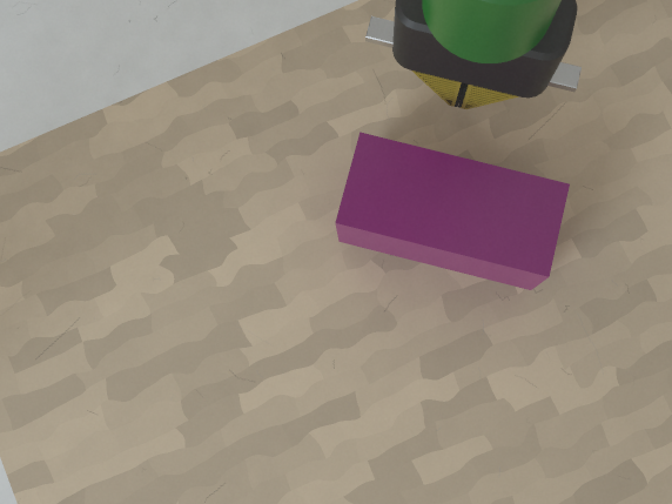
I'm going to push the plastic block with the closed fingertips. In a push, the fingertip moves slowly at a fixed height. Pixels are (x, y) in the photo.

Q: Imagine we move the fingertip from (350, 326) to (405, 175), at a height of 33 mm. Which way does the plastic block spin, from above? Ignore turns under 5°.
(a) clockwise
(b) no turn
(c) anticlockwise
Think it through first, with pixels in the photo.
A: In the photo, it goes mostly up.
The center of mass is at (448, 214).
The push's line passes left of the center of mass.
Pushing up, left of the center of mass, turns it clockwise.
Answer: a
